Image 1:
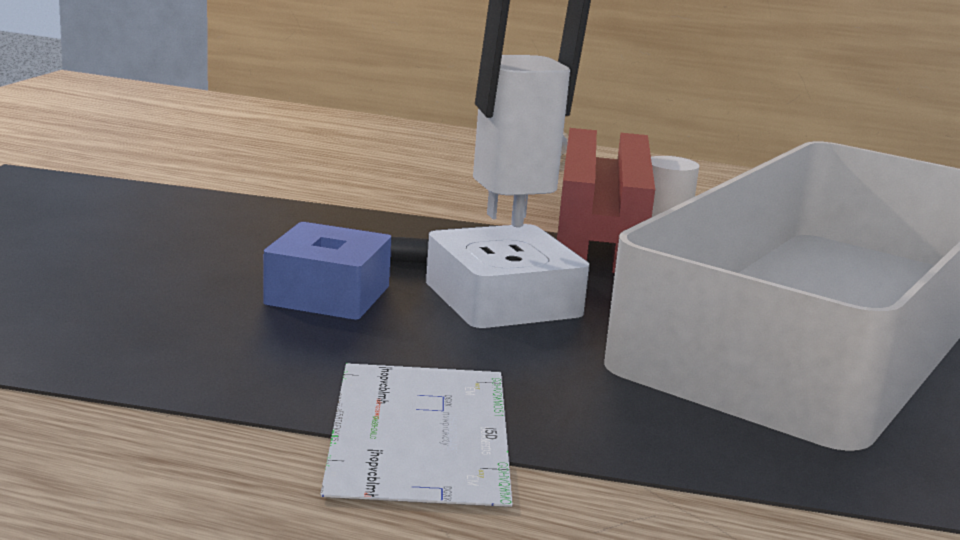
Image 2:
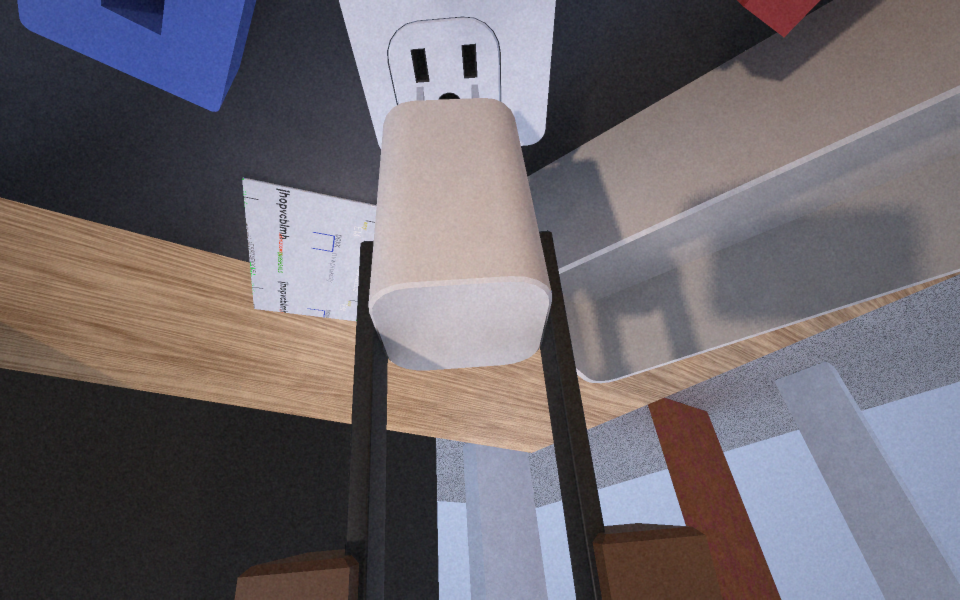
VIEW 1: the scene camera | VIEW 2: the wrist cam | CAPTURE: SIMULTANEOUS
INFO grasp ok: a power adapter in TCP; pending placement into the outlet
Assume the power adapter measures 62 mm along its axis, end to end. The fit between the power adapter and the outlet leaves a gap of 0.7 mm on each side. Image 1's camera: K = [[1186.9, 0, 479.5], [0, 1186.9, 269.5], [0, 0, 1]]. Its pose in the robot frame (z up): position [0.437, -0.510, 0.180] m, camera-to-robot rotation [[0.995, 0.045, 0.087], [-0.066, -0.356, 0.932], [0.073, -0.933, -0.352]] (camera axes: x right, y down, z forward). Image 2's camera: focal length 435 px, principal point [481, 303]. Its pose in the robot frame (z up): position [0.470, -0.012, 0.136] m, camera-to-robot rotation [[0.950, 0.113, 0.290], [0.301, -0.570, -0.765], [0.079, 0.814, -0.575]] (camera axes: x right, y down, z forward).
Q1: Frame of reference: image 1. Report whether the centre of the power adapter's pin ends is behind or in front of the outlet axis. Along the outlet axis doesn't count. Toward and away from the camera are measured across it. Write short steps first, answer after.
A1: Image 1: tip at [511, 220], outlet at [507, 253]
Image 2: tip at [449, 117], outlet at [447, 83]
Let g be the gap along the axis, d the offset away from image 1's camera, and s the offset to the right in image 1
s ≈ 0.4 mm
In image 1 it looks 12.9 mm out along the axis: 0.94 g + 0.34 d = 12.9
In image 2 it looks 7.5 mm out along the axis: 0.47 g - 0.81 d + 0.36 s = 7.5
Solving: g = 14.1 mm, d = -0.9 mm
Answer: In front
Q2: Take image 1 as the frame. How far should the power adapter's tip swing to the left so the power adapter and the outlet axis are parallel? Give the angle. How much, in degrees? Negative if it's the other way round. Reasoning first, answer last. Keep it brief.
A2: Tip at [511, 220]
50 mm back along its center line: [522, 95]
If it were straight, that would be at [522, 94]
The difference has a component of 0.8 px to the right
At about 2.66 px/mm, that's 0.8 / 2.66 = 0.3 mm
Its rear end leans asin(0.3 / 50) = 0° that way
Answer: 0
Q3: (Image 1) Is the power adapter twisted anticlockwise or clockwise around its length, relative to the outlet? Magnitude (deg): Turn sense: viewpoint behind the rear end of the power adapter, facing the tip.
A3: Clockwise, 3°
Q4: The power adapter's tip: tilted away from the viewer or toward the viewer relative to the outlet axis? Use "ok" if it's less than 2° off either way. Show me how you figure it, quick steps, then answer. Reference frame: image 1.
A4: If it were straight, the power adapter would be seen about 72° from end-on
It's seen about 71° from end-on
Its rear end leans 72 - 71 = 1° toward the viewer, so its tip points away from the viewer
Answer: ok
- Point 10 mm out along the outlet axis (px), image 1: [509, 229]
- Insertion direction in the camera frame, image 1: [-0.07, 0.93, 0.35]
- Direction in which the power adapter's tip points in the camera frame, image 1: [-0.08, 0.93, 0.36]
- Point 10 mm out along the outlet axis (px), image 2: [448, 104]
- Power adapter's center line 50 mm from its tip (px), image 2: [459, 274]
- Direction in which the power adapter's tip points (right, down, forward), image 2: [-0.08, -0.82, 0.56]
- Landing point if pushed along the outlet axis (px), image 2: [447, 87]
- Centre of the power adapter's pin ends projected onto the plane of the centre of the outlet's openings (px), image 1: [508, 254]
